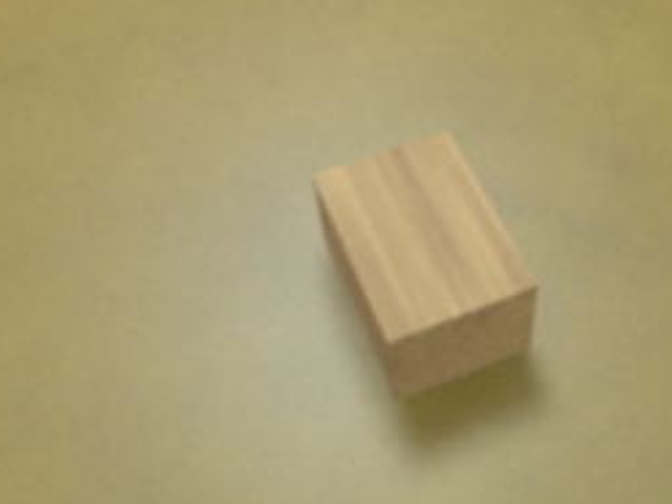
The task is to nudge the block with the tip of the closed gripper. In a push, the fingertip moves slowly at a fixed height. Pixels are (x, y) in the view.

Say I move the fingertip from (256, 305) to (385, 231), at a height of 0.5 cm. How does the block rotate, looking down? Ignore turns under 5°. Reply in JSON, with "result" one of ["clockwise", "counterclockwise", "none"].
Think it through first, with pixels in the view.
In the view, it goes mostly right.
The center of mass is at (421, 261). Projected to the push's height, it's at (422, 277).
The push's line passes above the center of mass.
Pushing right, above the center of mass, turns it clockwise.
Answer: {"result": "clockwise"}
